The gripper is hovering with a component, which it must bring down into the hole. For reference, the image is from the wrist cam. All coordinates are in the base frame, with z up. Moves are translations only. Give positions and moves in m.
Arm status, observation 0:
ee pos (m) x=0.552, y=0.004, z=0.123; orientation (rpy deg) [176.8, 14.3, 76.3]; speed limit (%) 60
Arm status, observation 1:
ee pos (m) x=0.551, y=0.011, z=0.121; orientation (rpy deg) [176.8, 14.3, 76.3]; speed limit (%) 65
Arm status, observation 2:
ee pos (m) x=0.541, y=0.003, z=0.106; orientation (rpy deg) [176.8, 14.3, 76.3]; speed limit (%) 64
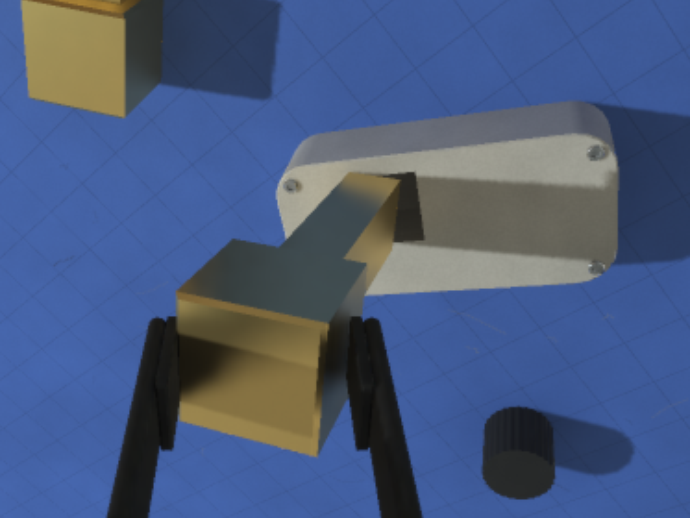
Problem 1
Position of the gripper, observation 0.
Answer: x=0.552, y=0.004, z=0.123
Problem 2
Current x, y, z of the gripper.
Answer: x=0.541, y=0.003, z=0.106
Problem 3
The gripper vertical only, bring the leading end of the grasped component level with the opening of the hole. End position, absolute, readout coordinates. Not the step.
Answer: x=0.541, y=0.003, z=0.104
